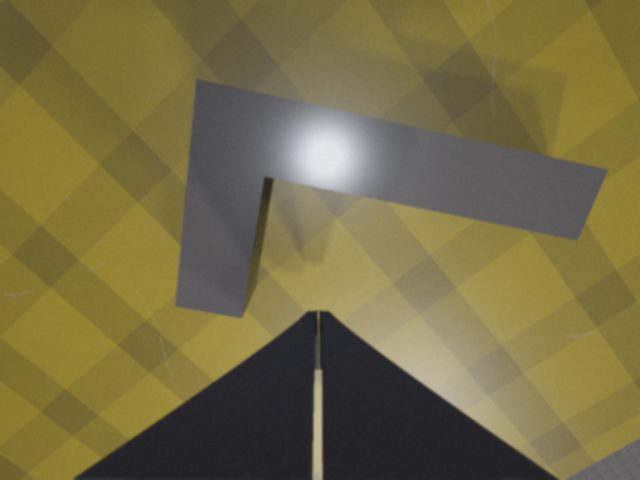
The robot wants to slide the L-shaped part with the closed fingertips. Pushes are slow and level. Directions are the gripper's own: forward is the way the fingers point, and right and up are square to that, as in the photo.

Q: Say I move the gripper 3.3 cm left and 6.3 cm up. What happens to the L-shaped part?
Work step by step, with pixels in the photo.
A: The push goes from [318, 325] to [203, 130].
In the photo, it goes mostly up.
The center of mass is at [342, 184].
The push's line passes left of the center of mass.
Pushing up, left of the center of mass, turns it clockwise.
Answer: It slides, and turns clockwise by about 30° (seen from above).
